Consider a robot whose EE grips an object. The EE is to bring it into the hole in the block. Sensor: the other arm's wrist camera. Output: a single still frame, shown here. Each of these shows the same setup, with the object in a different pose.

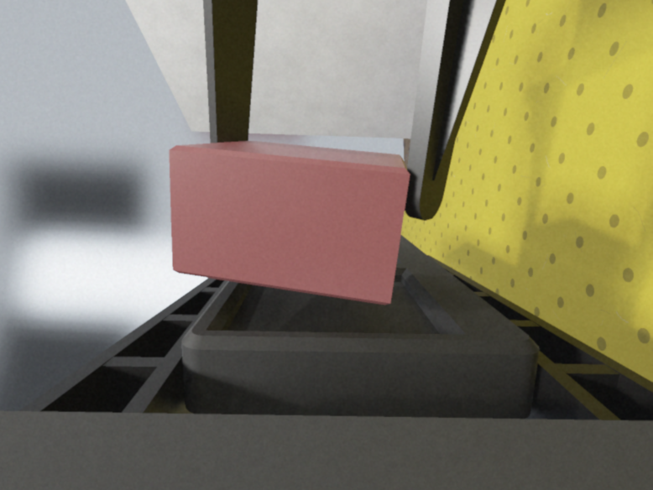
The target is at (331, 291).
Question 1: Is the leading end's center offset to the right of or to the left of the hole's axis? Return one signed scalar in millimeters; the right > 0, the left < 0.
-8.3
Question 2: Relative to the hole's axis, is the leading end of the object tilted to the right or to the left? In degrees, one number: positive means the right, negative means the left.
-4
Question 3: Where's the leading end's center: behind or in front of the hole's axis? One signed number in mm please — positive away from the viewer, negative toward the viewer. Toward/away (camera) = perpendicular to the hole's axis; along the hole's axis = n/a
2.0
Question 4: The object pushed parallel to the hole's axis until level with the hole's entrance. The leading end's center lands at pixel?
(300, 288)
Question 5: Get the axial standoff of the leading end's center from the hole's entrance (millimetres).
9.2 mm

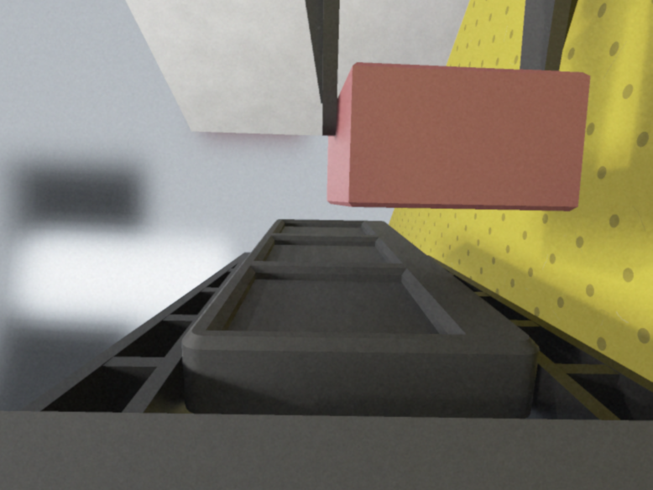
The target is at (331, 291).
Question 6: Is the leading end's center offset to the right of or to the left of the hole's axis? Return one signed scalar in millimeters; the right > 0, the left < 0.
23.6
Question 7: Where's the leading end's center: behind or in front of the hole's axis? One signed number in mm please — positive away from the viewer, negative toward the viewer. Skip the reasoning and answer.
5.8
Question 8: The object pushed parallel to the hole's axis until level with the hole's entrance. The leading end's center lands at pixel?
(419, 290)
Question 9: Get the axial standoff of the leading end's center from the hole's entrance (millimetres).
23.1 mm

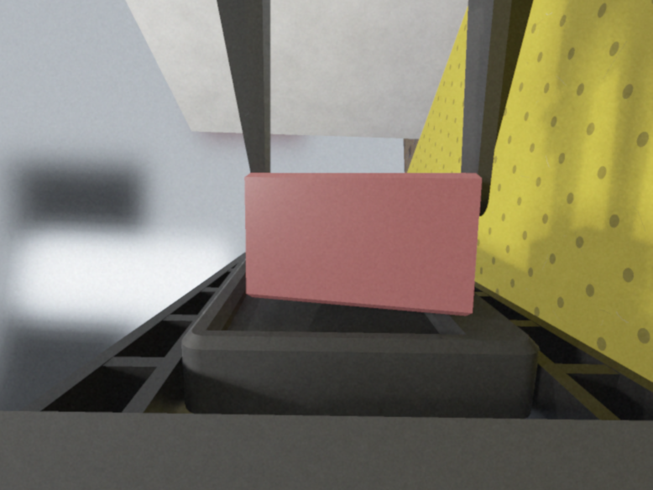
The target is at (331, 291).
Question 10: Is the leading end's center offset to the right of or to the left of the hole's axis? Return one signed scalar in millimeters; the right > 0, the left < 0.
9.1
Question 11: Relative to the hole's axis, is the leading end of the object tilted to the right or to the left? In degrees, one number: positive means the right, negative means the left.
1
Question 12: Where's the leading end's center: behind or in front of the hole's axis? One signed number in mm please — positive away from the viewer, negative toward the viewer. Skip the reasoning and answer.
1.4
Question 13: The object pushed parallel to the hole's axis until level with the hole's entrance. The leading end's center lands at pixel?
(365, 291)
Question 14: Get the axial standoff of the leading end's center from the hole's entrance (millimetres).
3.0 mm

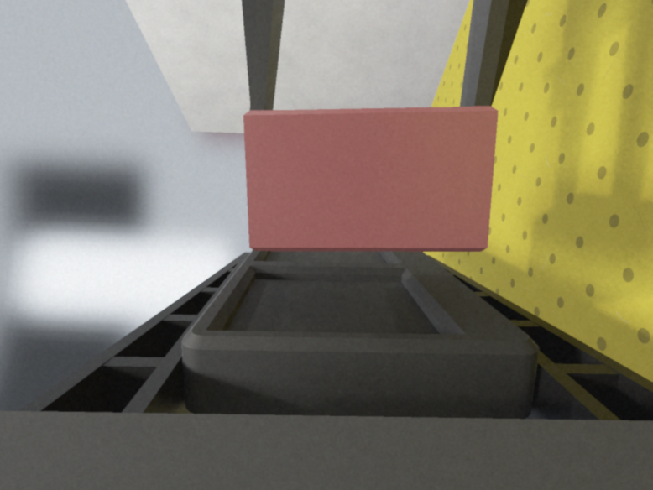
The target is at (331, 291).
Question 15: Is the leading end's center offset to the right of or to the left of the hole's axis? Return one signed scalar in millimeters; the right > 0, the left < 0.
7.2
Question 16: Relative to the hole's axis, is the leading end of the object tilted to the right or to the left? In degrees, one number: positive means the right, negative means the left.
2
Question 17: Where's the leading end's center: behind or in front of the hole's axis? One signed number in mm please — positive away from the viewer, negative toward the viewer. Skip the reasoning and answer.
0.8
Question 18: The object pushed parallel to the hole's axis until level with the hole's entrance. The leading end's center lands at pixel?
(357, 291)
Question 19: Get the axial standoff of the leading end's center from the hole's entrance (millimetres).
16.3 mm

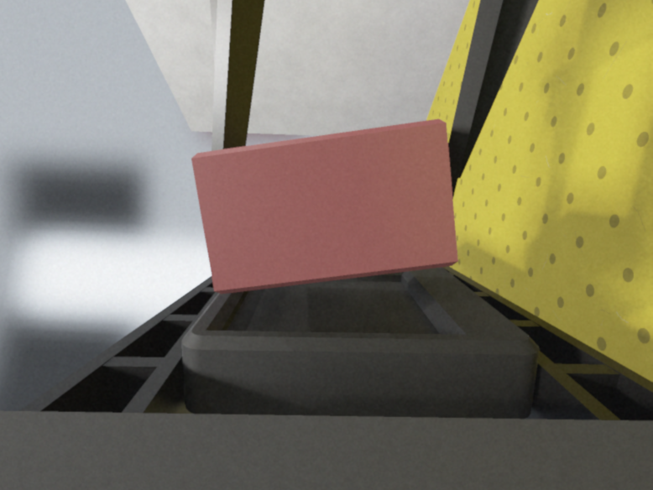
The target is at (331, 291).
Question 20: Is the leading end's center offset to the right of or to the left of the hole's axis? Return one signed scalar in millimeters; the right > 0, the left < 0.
0.4
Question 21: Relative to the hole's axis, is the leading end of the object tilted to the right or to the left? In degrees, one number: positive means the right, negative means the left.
9
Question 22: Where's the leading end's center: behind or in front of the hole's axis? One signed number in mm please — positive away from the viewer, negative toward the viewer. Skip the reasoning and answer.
-3.6
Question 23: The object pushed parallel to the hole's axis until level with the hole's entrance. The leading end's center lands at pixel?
(332, 295)
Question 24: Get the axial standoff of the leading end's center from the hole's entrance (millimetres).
9.8 mm

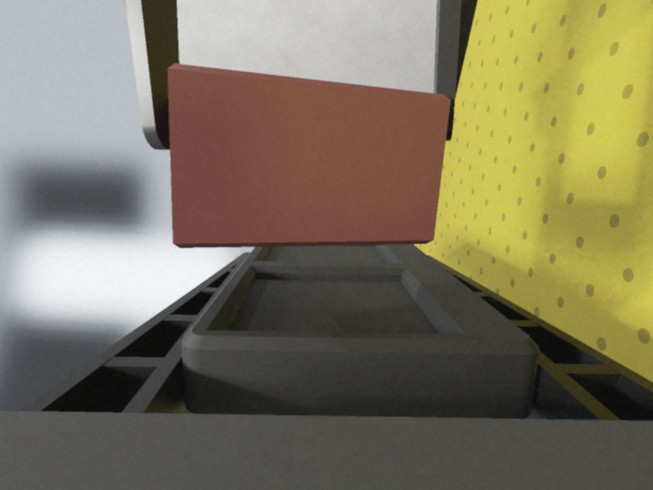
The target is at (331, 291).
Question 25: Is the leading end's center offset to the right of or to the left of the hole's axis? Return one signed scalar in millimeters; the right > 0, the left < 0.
-11.3
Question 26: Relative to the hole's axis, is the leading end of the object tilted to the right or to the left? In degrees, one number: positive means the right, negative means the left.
-2
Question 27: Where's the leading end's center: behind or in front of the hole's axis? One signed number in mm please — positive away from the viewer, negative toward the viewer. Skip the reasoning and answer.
-9.8
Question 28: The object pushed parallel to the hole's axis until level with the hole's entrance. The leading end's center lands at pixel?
(287, 303)
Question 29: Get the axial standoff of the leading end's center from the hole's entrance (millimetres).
19.7 mm

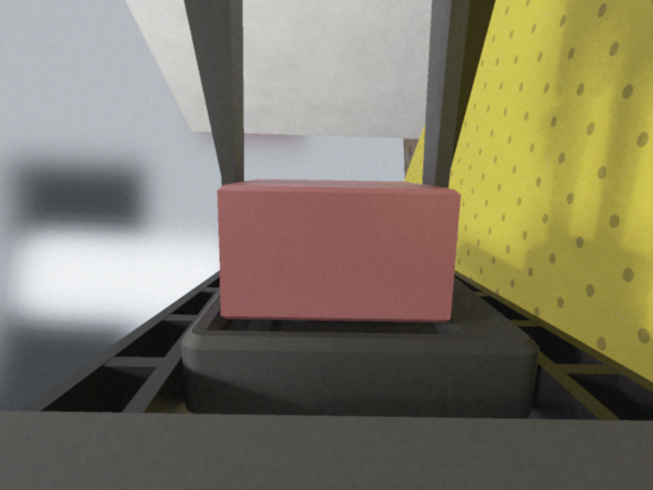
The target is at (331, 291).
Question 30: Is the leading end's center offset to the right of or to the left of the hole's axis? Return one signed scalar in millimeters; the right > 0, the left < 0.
0.0
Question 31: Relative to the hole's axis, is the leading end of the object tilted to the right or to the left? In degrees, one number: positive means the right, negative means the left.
0
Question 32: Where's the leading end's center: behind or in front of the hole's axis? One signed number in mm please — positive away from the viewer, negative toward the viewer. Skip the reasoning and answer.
0.0
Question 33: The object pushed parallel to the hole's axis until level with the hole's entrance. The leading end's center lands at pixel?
(331, 291)
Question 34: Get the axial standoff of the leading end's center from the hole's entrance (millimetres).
1.1 mm

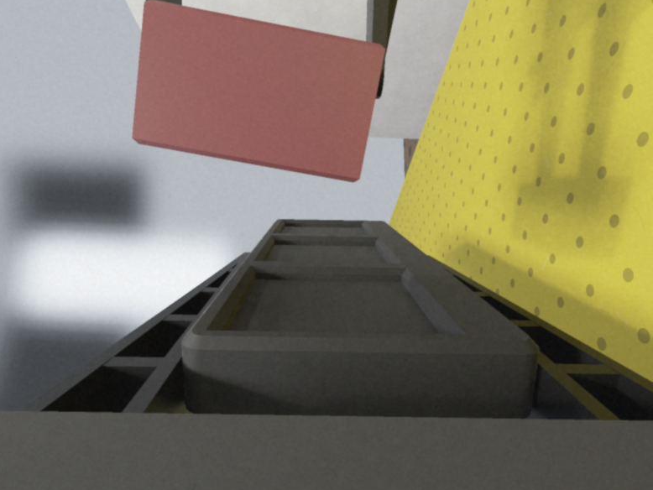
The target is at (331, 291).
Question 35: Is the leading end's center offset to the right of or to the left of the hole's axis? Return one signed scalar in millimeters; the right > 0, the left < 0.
-19.0
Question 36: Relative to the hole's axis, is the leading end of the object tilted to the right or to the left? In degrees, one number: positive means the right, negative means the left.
-9
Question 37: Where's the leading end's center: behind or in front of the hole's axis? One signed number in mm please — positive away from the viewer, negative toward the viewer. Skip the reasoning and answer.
7.0
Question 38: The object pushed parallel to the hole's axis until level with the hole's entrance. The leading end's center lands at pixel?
(262, 283)
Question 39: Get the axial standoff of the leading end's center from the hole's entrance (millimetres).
33.1 mm
